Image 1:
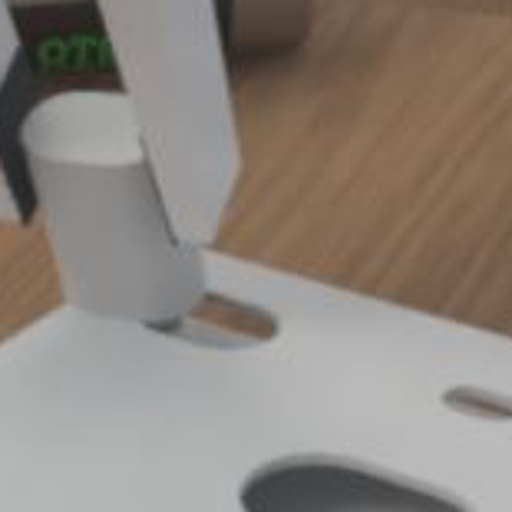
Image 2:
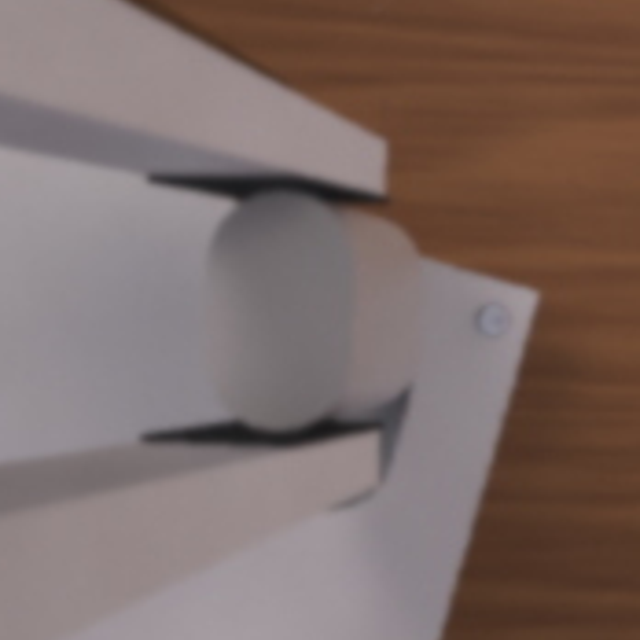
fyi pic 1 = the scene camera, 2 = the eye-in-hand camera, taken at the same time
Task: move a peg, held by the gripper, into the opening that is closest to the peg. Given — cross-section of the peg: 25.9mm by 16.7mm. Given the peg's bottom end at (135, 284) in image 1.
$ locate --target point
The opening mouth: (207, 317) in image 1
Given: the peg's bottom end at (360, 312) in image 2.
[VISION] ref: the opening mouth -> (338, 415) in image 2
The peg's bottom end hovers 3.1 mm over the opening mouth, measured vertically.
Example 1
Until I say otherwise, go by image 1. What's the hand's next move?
Swing the peg's tail end 8° to the right and 18° away from the viewer, pivoting on its leading end. Twist it 15° clockwise, as seen from its tail end. Shift the peg 12.3 mm to the right and 7.3 mm toward the viewer. Then guide it straight in.
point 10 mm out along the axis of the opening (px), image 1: (206, 265)
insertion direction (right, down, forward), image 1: [0.04, 0.86, 0.50]
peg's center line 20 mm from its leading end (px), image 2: (319, 311)
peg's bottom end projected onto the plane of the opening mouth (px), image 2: (358, 311)
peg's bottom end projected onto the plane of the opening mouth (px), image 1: (135, 299)
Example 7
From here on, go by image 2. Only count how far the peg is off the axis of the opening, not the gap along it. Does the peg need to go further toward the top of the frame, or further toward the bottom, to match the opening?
Further toward the bottom
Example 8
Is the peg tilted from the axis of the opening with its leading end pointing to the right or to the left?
right
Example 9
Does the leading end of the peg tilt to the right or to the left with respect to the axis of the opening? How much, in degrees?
right, 19°
